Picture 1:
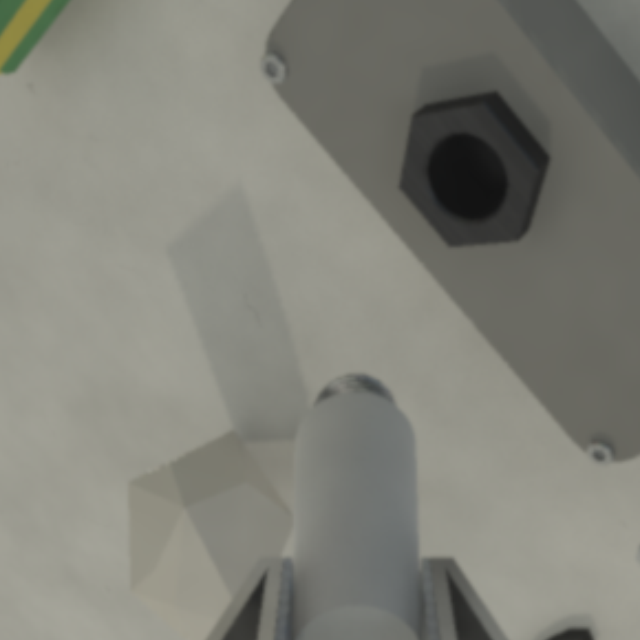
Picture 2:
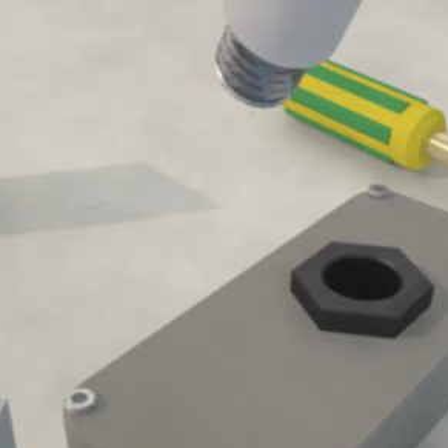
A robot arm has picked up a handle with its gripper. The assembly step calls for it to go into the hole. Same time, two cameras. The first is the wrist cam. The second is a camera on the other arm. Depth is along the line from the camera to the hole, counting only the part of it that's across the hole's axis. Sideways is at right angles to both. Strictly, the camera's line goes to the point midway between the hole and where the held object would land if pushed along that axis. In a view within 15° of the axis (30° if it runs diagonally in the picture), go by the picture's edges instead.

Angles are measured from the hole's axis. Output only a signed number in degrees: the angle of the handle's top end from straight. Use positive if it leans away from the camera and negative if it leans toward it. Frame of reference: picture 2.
-29
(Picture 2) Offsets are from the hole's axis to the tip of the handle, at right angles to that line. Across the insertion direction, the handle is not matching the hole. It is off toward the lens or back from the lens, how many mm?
Toward the lens, 5.6 mm.
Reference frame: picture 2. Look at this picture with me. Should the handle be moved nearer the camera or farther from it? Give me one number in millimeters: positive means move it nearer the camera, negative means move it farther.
-5.6 mm
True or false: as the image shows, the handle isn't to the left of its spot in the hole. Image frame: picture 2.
False
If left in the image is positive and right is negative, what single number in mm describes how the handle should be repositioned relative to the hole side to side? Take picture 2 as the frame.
-24.9 mm
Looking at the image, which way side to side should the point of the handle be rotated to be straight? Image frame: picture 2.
Right
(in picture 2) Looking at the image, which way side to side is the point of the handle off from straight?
Left
